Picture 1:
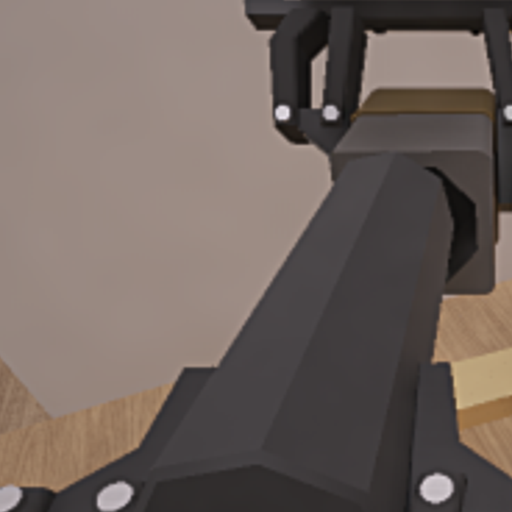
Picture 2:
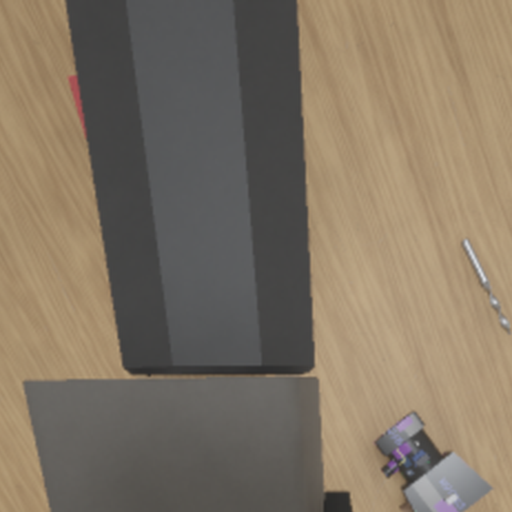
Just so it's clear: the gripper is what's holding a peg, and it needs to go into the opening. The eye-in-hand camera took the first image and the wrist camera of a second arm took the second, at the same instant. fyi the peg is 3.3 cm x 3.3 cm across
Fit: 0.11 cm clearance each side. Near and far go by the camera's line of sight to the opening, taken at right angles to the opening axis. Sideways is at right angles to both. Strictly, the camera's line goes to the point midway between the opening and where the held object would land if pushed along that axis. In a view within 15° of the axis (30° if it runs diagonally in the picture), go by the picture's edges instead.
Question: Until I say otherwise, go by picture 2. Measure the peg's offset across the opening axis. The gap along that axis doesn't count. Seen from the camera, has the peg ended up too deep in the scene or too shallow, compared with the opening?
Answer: Too shallow
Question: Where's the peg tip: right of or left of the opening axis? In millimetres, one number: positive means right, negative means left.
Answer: +5.0
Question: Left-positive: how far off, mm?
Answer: -5.0 mm
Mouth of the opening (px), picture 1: (417, 228)
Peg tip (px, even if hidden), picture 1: (392, 212)
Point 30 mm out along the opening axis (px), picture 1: (405, 272)
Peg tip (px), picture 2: (225, 374)
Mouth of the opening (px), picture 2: (199, 378)
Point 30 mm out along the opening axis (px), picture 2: (180, 208)
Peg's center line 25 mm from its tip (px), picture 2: (211, 226)
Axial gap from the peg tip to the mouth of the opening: 0.6 mm
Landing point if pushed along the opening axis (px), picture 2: (226, 377)
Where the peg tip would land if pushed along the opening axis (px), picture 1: (393, 211)
